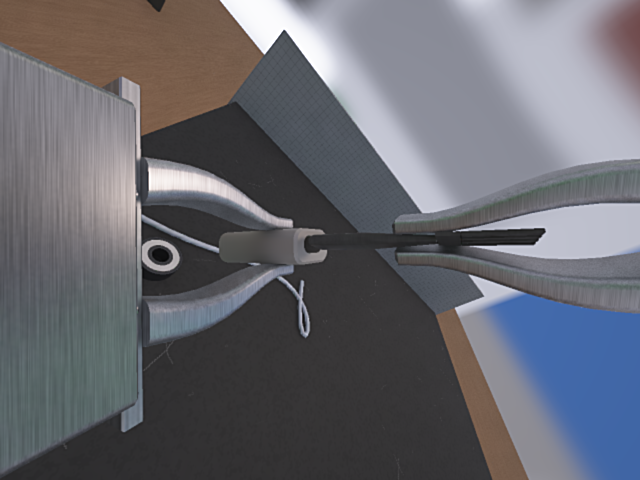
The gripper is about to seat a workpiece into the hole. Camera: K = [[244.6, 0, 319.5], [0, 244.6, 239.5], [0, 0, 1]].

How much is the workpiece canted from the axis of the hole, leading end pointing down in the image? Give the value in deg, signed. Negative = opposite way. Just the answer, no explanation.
0
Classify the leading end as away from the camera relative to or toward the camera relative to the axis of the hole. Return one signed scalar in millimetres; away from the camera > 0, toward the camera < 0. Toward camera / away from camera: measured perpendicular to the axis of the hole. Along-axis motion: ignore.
-3
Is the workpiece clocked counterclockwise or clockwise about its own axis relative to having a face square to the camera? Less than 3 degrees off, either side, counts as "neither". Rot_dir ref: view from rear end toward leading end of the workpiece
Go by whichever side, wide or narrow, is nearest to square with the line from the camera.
Clockwise
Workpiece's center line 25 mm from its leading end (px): (348, 241)
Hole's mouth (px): (313, 244)
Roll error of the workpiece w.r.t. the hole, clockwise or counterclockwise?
Clockwise
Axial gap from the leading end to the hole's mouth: 1 mm
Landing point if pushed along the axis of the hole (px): (310, 242)
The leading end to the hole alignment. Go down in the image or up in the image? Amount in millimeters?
1 mm down
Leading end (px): (312, 242)
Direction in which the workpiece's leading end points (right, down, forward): [-0.86, 0.03, 0.51]
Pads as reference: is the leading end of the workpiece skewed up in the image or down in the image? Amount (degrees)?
0 degrees
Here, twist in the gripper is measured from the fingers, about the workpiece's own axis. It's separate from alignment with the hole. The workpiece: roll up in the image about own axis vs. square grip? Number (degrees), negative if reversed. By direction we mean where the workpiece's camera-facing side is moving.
31
